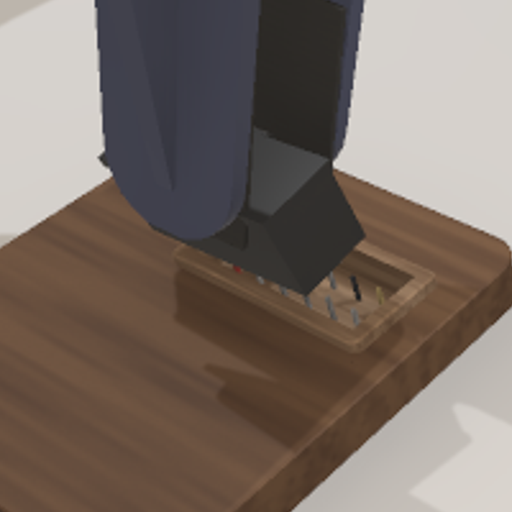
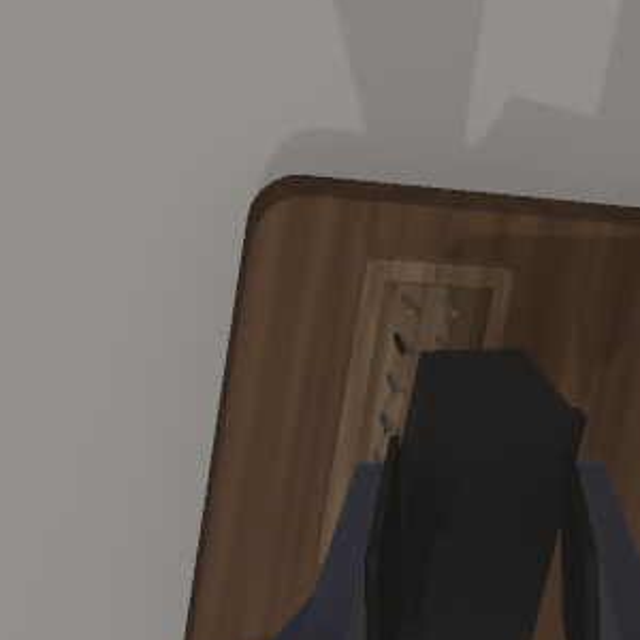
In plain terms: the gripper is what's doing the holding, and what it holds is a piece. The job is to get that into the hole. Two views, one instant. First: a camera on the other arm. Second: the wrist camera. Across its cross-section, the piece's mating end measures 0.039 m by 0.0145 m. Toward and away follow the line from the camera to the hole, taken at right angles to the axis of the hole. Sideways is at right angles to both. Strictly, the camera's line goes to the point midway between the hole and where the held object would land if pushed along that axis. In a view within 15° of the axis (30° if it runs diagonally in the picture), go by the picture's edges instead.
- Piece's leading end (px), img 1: (257,233)
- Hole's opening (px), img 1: (300,262)
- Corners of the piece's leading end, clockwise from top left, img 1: (153,231), (212,176), (366,236), (307,298)
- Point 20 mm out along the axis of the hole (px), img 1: (270,168)
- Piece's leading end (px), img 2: (442,481)
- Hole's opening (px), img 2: (415,421)
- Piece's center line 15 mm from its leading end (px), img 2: (487,557)
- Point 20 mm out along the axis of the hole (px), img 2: (447,506)
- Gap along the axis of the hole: 6.5 mm
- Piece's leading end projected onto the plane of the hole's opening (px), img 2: (432,454)
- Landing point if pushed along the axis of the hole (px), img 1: (267,263)

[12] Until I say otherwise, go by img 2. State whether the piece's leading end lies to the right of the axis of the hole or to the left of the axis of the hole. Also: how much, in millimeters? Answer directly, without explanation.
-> Right, 0.5 mm

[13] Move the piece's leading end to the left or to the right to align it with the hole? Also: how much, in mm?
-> Left, 0.5 mm

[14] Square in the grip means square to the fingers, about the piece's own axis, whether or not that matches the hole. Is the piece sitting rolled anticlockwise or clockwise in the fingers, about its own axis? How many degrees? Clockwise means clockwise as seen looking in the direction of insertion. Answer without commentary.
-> Clockwise, 13 deg

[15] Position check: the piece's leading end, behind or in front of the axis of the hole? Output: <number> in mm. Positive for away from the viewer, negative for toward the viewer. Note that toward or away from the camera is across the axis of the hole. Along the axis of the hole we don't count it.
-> 5.8

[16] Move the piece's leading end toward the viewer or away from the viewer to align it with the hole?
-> Toward

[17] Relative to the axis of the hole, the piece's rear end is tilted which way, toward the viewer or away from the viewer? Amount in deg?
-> Away, 8 deg

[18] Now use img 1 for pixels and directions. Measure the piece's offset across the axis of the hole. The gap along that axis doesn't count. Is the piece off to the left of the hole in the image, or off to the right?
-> It's off to the left.

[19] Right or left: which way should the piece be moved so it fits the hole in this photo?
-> right
